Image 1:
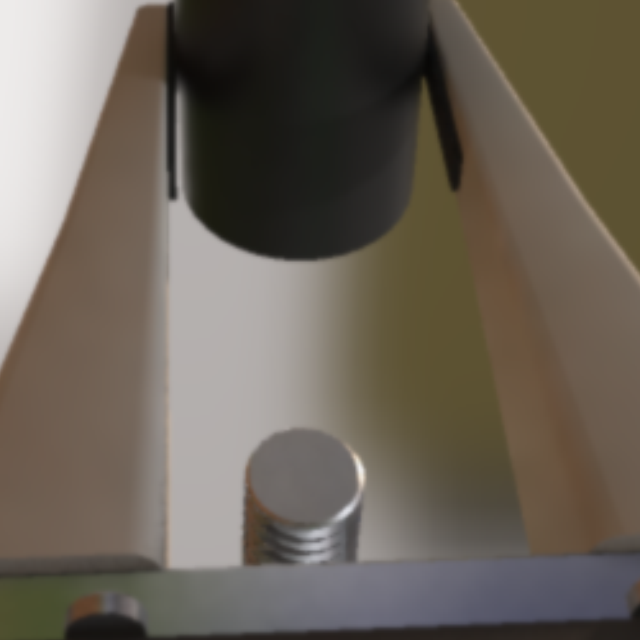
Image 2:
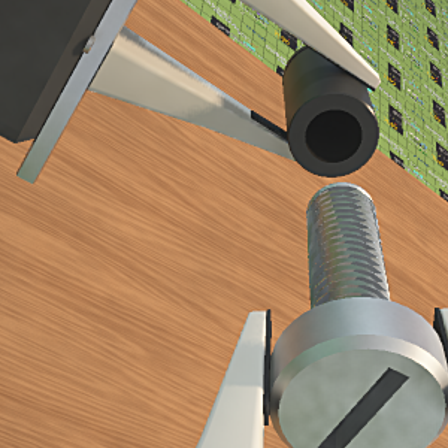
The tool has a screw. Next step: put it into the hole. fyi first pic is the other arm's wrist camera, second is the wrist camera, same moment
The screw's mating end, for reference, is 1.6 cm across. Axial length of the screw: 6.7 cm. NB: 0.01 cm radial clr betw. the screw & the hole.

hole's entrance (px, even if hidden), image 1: [296, 177]
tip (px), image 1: [304, 473]
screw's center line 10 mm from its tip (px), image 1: [301, 521]
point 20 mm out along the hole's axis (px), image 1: [293, 297]
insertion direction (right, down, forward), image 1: [-0.01, -0.81, -0.58]
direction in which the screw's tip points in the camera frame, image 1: [0.01, -0.83, -0.55]
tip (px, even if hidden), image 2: [340, 211]
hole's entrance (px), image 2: [333, 136]
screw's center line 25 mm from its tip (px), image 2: [347, 271]
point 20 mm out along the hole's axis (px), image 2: [340, 168]
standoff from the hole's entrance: 0.0490 m
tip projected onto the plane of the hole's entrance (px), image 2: [324, 124]
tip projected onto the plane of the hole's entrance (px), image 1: [313, 204]
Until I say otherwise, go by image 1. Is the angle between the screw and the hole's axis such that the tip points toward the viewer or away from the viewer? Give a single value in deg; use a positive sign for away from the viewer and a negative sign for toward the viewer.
2
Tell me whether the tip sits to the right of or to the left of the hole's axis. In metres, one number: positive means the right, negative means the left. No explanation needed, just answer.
0.0020
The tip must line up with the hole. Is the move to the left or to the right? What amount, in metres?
0.0020 m left
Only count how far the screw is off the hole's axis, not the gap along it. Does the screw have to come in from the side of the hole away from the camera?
No
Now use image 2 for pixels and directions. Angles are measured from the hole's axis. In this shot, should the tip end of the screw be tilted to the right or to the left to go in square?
It should be tilted to the left.
